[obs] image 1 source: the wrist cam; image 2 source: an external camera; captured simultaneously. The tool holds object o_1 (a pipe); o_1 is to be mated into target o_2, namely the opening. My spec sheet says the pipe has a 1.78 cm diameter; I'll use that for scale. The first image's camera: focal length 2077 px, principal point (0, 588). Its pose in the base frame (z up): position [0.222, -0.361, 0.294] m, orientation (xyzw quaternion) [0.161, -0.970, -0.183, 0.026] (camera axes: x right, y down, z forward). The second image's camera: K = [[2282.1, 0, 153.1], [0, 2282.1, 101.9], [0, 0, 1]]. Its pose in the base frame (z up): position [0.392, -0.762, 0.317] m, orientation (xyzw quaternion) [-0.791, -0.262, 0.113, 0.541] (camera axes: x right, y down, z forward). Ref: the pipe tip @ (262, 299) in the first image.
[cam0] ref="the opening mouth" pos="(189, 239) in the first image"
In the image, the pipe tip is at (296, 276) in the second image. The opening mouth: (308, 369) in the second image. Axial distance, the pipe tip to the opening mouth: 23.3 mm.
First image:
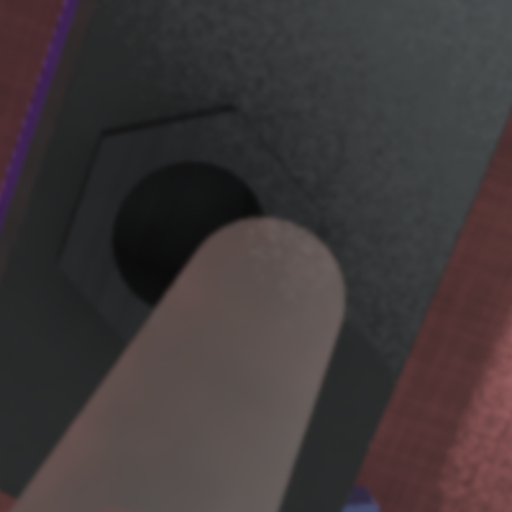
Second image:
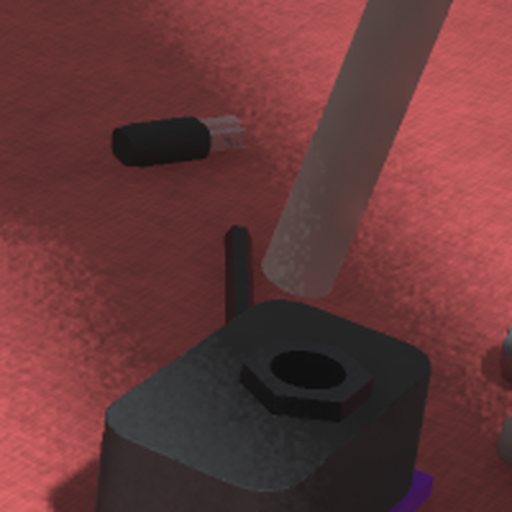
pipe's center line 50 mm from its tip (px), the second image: (369, 99)
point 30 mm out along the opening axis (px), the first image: (211, 297)
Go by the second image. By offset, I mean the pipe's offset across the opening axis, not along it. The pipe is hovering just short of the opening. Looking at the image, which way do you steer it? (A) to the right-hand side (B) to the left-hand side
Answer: A
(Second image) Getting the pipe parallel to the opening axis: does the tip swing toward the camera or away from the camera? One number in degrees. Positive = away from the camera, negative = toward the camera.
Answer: -2
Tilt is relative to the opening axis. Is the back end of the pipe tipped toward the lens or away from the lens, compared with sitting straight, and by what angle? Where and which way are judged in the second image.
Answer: Toward the lens, 2°
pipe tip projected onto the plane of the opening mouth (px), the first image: (241, 253)
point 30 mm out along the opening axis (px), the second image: (324, 259)
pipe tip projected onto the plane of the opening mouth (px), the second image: (284, 361)
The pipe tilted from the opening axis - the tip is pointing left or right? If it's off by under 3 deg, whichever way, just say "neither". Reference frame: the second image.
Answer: left
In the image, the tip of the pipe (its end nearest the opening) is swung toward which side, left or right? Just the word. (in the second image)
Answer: left
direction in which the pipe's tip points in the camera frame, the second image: [-0.31, 0.85, 0.43]
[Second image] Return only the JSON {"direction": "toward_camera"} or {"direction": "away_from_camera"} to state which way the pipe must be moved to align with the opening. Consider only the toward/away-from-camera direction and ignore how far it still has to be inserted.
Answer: {"direction": "toward_camera"}
